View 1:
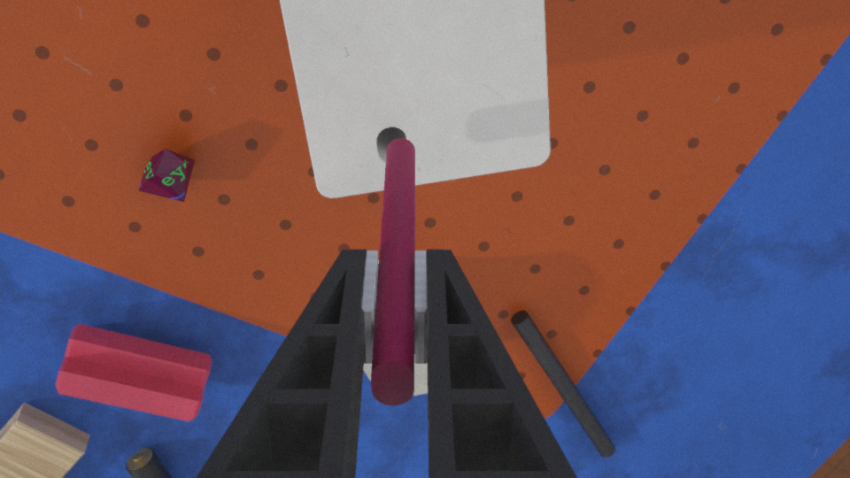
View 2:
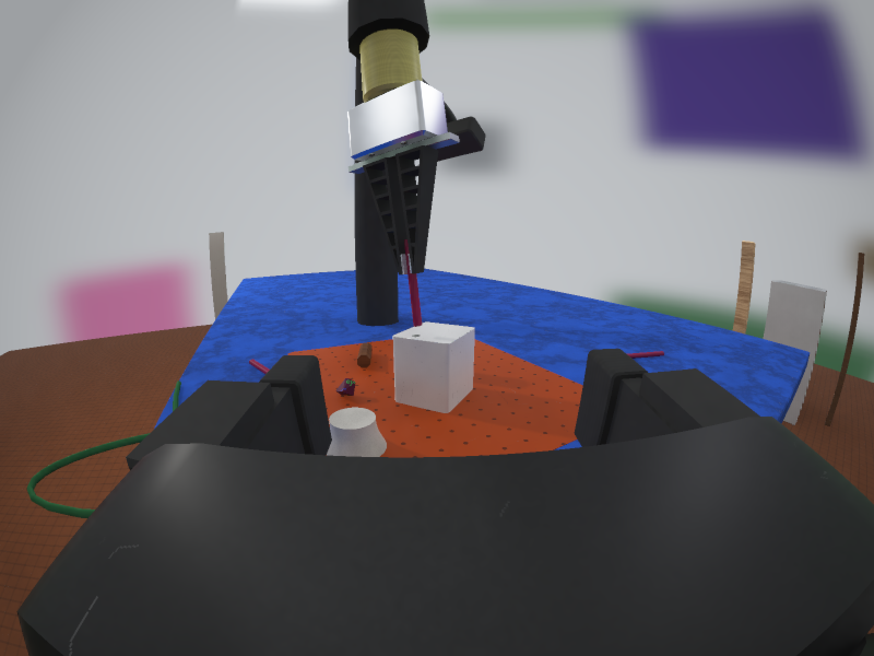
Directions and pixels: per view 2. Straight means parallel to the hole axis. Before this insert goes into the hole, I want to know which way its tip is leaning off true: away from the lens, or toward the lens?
Toward the lens
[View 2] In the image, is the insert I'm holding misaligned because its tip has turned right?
Yes
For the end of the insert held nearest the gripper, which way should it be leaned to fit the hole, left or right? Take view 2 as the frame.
right
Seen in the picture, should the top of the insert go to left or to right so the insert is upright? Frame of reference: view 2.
right
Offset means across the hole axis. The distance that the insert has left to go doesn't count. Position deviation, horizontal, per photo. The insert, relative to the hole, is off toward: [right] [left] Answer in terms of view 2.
Right
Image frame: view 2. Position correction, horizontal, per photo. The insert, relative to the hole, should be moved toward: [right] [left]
Left
